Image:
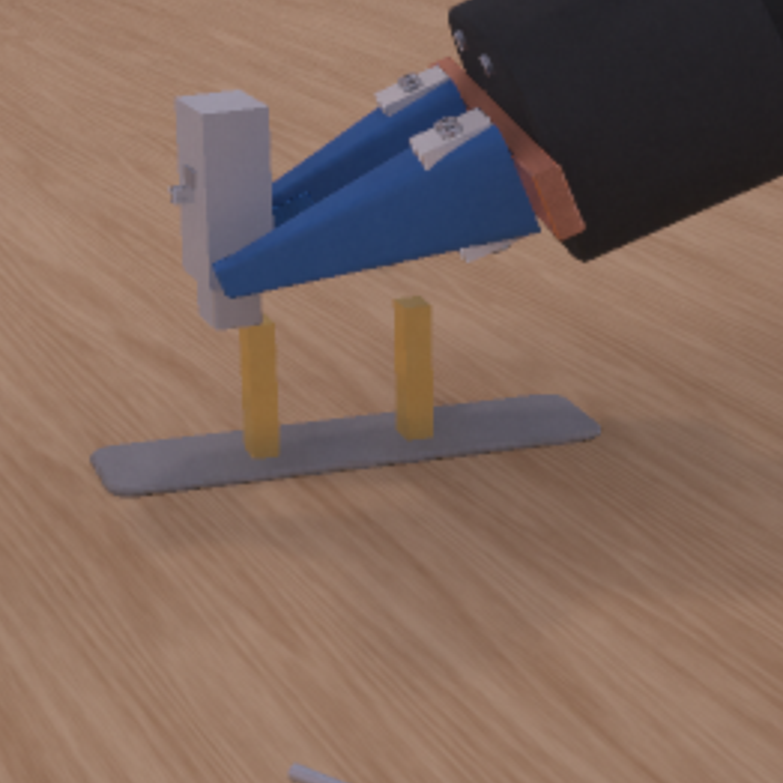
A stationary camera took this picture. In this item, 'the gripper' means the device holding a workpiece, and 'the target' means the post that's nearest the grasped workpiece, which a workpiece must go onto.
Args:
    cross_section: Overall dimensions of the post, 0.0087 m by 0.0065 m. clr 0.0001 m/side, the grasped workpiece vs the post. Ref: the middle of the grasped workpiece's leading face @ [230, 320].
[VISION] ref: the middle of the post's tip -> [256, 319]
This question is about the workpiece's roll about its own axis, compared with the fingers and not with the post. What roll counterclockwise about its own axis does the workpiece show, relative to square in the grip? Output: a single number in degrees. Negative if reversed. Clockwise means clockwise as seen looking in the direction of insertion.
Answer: +13.8

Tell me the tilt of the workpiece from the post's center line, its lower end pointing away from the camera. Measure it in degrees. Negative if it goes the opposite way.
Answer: +0.9

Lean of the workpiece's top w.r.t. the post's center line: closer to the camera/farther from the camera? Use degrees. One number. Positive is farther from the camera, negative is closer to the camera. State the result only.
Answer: -0.9

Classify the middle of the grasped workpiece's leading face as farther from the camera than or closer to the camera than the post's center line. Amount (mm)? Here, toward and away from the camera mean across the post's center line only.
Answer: Hard to tell from this view: probably between 5 mm closer and 6 mm farther. A closer look or another angle would help.

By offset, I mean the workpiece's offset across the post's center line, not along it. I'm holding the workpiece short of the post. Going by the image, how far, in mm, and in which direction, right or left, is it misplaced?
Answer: 6 mm, left

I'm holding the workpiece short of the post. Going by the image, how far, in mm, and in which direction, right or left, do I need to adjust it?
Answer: 6 mm, right

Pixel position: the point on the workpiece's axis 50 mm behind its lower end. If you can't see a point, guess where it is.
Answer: [221, 109]

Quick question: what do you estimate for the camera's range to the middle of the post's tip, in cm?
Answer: 55.0 cm

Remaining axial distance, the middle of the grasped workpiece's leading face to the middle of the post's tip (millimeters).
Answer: 1 mm

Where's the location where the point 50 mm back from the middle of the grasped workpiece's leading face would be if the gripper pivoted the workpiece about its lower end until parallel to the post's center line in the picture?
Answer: [220, 109]

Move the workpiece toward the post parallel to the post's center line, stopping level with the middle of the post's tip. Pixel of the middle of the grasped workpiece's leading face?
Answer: [230, 322]
